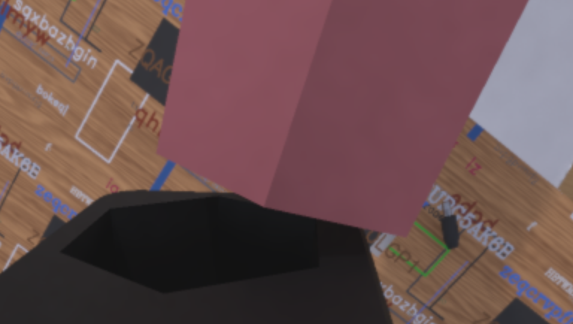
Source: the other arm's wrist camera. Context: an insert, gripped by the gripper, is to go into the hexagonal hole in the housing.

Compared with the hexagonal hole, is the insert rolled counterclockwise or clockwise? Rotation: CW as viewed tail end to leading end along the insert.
clockwise
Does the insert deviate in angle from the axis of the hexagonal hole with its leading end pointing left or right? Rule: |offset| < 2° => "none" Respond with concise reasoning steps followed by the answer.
Leading end at (286, 184)
10 mm back along its center line: (312, 109)
If it were straight, that would be at (293, 106)
The difference has a component of 20.0 px right
At about 7.55 px/mm, that's 20.0 / 7.55 = 2.6 mm
Its tail end leans asin(2.6 / 10) = 15° that way, so its leading end points left
=> left
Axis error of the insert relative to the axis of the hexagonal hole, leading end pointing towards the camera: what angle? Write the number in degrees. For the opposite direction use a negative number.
4
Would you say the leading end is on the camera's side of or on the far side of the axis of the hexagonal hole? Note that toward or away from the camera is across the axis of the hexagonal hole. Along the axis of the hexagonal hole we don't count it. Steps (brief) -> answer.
Leading end at (286, 184), hexagonal hole at (197, 233)
Gap along the axis ≈ 5.5 mm
Pushed straight in, it lands at (282, 221)
Its miss has a component of 12.6 px away from the camera
Scale that way ≈ 2.23 px/mm
Offset = 12.6 / 2.23 = 5.7 mm
=> far side
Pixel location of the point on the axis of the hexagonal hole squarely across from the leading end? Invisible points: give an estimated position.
(196, 194)
